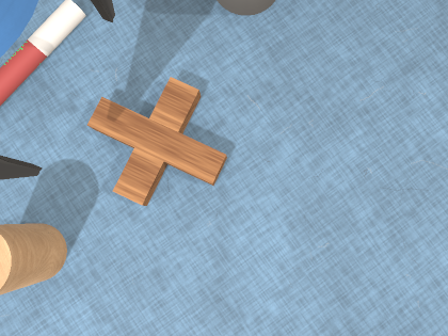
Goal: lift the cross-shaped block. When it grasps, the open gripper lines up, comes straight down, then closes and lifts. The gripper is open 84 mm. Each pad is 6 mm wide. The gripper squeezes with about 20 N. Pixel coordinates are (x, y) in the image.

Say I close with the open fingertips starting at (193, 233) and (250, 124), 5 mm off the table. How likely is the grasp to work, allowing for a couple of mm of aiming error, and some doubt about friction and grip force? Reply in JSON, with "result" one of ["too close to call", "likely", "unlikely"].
{"result": "too close to call"}
